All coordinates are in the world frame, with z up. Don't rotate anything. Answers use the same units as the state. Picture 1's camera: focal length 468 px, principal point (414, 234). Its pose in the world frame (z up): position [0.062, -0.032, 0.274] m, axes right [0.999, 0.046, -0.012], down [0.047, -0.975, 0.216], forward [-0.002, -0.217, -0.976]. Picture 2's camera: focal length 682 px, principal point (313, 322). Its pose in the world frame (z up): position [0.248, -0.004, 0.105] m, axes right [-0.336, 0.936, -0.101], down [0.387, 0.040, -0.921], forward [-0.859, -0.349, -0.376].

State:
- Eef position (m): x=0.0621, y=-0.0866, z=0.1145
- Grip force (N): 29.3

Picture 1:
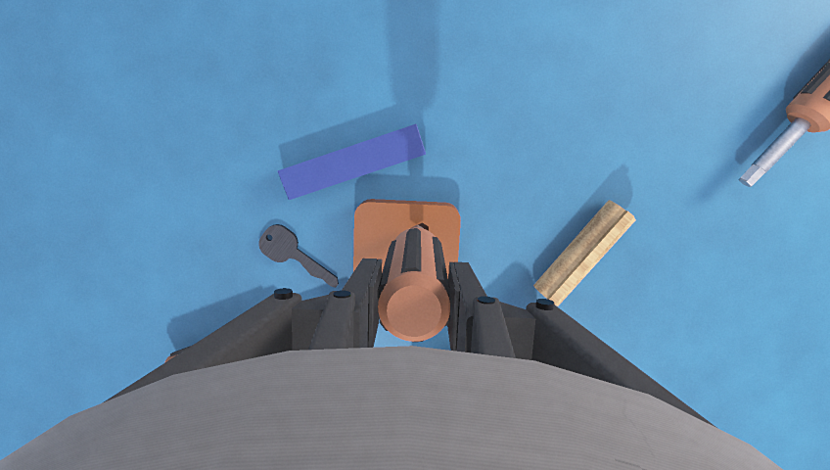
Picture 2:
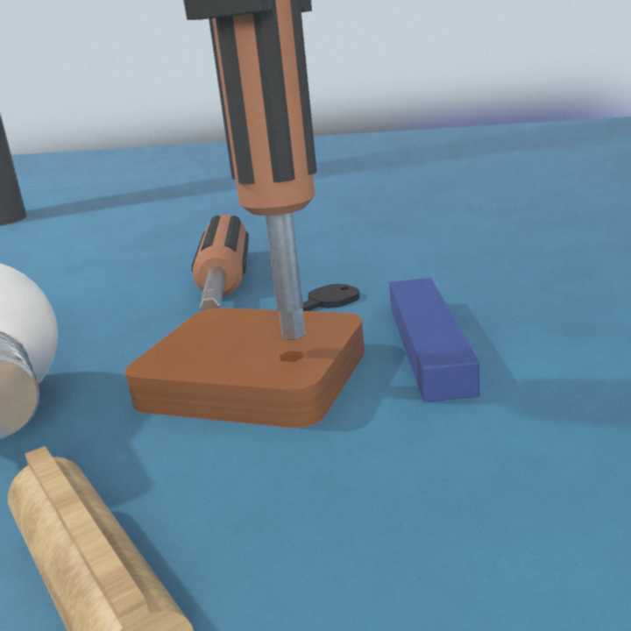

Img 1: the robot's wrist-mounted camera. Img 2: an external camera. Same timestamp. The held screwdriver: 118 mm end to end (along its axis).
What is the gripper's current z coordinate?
0.1145
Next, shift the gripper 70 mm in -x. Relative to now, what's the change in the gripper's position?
x=-0.0700, y=0.0000, z=0.0000
